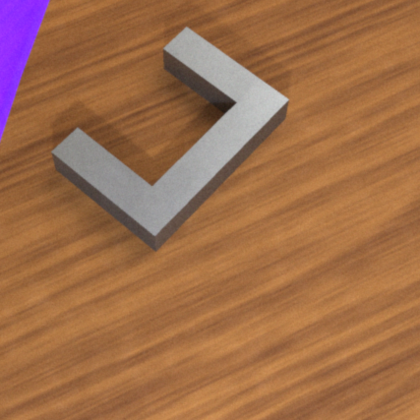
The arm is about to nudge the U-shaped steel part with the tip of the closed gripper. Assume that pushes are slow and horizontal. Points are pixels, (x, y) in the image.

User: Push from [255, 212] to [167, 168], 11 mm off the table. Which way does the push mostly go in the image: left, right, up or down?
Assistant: left

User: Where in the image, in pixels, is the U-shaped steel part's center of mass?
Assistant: [183, 143]

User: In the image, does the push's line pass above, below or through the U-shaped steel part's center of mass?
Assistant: Below it

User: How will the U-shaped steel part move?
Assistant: It slides, and turns clockwise by about 20° (seen from above).
